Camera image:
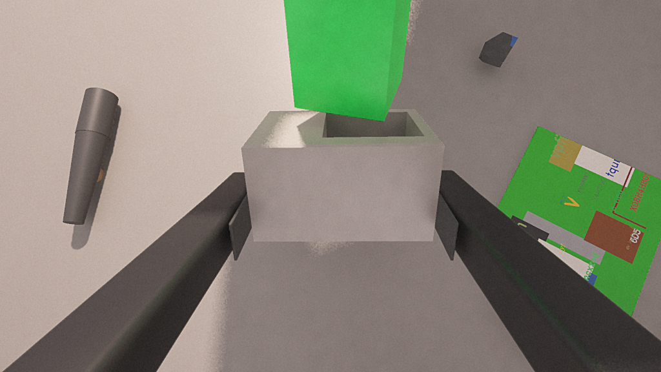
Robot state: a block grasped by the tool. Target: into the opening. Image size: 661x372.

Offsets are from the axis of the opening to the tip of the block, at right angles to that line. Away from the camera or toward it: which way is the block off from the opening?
away
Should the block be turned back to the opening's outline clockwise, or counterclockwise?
counterclockwise
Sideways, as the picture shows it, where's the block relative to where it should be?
Too far left
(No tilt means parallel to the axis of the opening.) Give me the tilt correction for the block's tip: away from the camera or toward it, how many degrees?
Toward the camera, 17.0°
